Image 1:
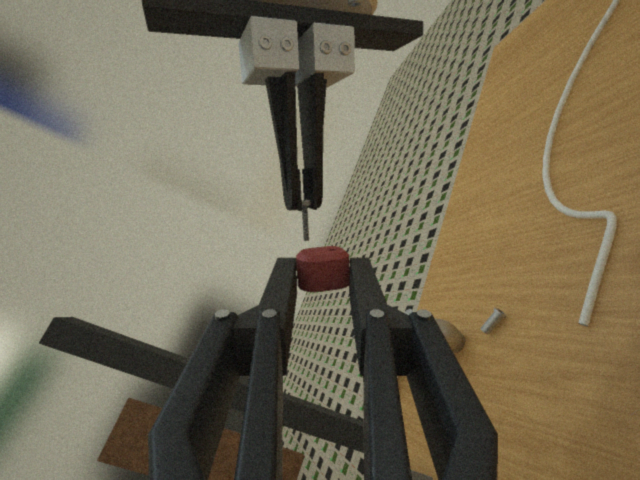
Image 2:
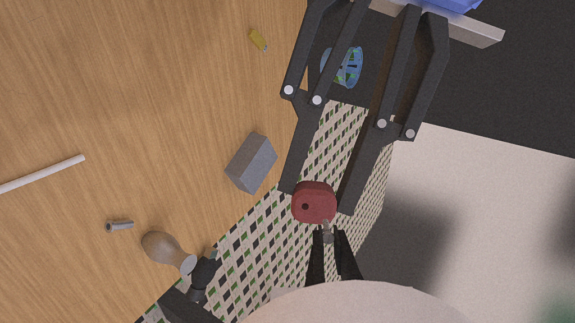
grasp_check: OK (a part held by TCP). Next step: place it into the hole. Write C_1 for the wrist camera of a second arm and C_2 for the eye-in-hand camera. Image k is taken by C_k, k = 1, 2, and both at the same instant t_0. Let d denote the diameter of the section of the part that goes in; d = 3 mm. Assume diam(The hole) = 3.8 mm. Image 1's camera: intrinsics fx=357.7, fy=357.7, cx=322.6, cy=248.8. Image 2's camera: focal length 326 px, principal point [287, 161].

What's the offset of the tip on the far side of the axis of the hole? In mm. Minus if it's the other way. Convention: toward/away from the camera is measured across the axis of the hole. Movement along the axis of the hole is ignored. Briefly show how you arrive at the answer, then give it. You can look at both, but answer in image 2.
Image 2: tip at [325, 221], hole at [305, 206]
Image 1: tip at [306, 240], hole at [332, 249]
Let g be the gap along the axis, d the offset away from image 2's camera, and s the offset to the right in image 2
s ≈ 9.5 mm
In image 2 it looks 7.6 mm out along the axis: 0.39 g + 0.92 d - 0.07 s = 7.6
In image 1 it looks 4.7 mm out along the axis: 0.97 g + 0.21 d - 0.11 s = 4.7
Solving: g = 4.4 mm, d = 7.1 mm
So: 7.1
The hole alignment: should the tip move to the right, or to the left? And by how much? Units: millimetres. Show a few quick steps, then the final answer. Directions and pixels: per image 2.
Tip at [325, 221], hole at [305, 206]
Gap along the axis ≈ 4.4 mm
Pushed straight in, it lands at [324, 217]
Its miss has a component of 18.5 px to the right
Scale that way ≈ 1.94 px/mm
Offset = 18.5 / 1.94 = 9.5 mm
So: 9.5 mm left
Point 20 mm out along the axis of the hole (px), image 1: [330, 206]
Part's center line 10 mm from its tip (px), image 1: [305, 219]
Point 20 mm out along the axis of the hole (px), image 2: [305, 223]
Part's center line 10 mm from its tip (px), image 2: [326, 230]
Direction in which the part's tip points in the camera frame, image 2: [0.04, -0.26, 0.96]
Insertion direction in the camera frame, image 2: [0.04, -0.26, 0.96]
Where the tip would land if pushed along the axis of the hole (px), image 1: [306, 249]
